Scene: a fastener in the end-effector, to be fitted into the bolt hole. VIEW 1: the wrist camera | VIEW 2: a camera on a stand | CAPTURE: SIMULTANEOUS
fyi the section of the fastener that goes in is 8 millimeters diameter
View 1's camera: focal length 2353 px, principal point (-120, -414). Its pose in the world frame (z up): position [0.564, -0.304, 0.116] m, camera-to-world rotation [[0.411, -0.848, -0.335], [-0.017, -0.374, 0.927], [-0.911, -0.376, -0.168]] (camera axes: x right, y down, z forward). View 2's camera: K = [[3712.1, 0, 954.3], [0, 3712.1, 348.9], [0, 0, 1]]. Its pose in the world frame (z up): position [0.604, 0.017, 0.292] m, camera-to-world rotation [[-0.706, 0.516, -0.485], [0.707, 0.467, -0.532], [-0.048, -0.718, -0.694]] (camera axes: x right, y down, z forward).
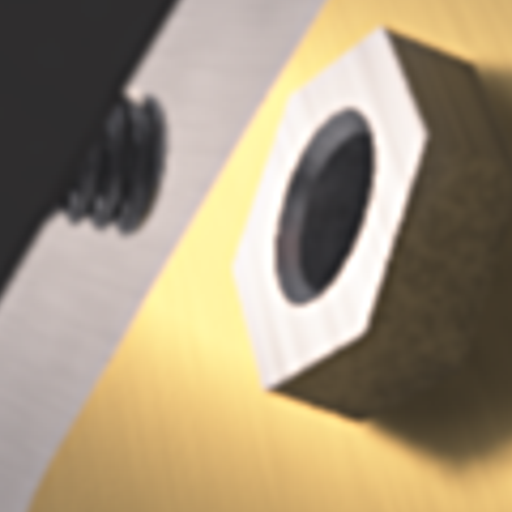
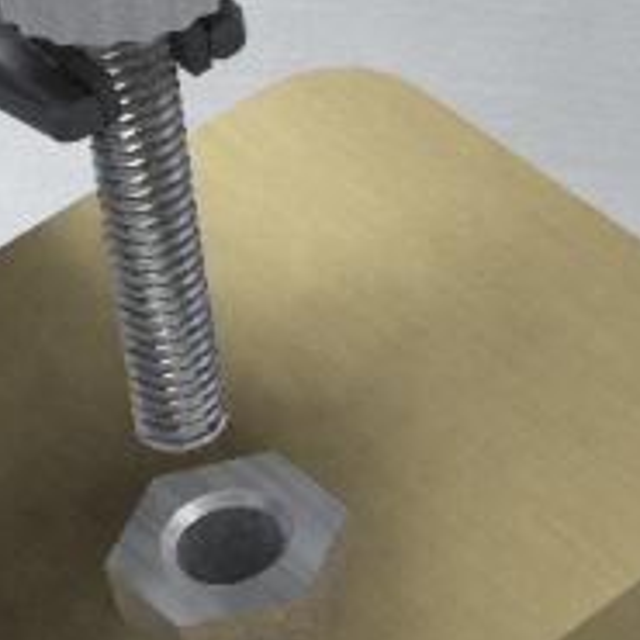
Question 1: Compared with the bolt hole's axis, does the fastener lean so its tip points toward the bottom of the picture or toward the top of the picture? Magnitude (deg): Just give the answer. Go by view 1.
9° up

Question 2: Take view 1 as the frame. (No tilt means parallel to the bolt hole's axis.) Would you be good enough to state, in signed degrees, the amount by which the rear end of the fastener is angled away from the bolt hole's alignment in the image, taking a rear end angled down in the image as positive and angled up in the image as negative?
+9°

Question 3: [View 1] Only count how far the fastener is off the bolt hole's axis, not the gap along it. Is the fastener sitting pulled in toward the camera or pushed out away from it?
Pulled in toward the camera, 2 mm.

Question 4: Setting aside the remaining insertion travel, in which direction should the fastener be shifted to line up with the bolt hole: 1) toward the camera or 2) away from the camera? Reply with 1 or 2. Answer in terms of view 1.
2

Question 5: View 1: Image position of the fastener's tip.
(143, 165)

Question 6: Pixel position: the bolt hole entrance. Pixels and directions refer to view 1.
(323, 205)

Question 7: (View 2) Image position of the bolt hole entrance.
(227, 536)

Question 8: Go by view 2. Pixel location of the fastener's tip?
(181, 426)

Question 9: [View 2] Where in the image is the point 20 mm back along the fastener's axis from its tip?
(152, 233)

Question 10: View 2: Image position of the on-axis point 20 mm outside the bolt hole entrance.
(183, 374)

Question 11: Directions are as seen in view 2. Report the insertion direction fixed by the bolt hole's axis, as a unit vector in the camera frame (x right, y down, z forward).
[0.05, 0.72, 0.69]

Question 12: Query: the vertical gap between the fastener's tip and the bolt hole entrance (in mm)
12

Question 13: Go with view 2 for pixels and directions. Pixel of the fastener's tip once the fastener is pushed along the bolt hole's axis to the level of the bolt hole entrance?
(207, 521)

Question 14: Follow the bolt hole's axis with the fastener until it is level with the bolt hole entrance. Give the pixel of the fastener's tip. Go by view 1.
(333, 236)

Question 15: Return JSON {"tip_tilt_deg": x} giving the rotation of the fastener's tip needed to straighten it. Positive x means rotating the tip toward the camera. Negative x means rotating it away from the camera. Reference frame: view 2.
{"tip_tilt_deg": -7}

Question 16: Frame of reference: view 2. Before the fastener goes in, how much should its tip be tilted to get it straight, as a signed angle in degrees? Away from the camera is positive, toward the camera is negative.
+7°
